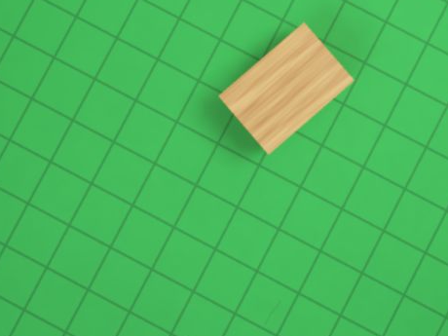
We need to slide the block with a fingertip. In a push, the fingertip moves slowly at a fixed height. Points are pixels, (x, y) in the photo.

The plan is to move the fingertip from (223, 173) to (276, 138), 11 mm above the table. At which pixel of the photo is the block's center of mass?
(287, 87)

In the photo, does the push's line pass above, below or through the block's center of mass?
Below it

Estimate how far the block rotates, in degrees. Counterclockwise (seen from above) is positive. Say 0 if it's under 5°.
17
